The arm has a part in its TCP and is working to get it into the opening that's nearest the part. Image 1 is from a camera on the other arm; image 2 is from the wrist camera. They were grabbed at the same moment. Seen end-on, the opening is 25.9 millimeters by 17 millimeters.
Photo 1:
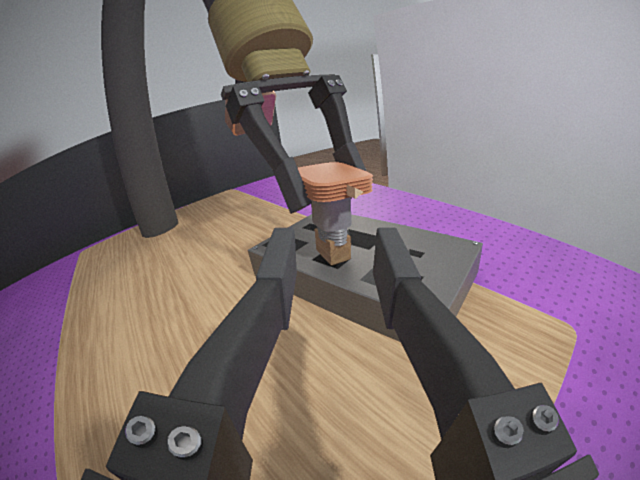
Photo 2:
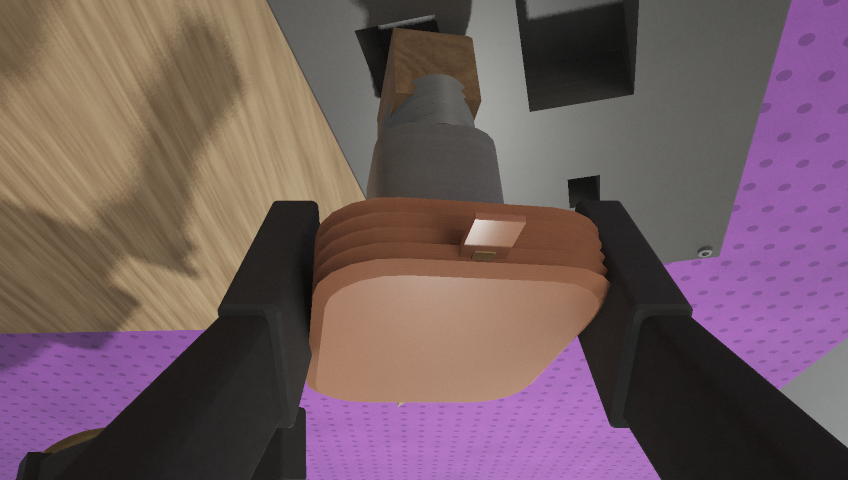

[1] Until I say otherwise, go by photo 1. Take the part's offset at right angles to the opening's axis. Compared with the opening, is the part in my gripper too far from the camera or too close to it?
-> It's too far from the camera.
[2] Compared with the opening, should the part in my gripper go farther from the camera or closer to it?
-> It should go closer to the camera.
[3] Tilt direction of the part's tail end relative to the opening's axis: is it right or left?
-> right
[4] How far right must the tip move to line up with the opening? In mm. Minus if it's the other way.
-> -2
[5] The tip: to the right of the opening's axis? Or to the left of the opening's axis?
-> right
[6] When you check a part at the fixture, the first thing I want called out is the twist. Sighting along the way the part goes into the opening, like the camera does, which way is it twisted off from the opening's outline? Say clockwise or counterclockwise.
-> clockwise
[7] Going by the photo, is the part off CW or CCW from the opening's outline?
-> It's off 24° CW.
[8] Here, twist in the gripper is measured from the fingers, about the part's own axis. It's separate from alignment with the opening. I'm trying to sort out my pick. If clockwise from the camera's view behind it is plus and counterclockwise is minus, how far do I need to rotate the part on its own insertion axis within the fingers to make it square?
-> -11°
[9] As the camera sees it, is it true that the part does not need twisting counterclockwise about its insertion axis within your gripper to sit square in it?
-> No
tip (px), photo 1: (333, 255)
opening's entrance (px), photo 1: (331, 259)
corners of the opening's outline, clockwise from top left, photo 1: (310, 260), (325, 250), (351, 258), (337, 269)
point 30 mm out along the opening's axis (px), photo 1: (326, 222)
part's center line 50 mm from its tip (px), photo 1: (330, 191)
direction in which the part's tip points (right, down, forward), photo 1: [0.05, 0.88, 0.47]
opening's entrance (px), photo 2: (409, 71)
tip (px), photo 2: (421, 76)
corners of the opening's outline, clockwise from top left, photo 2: (354, 30), (434, 14), (458, 107), (388, 119)
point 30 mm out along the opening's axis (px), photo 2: (407, 175)
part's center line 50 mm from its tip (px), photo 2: (436, 277)
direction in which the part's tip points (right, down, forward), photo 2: [-0.06, -0.84, 0.54]
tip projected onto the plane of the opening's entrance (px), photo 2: (421, 69)
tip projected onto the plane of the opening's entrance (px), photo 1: (333, 257)
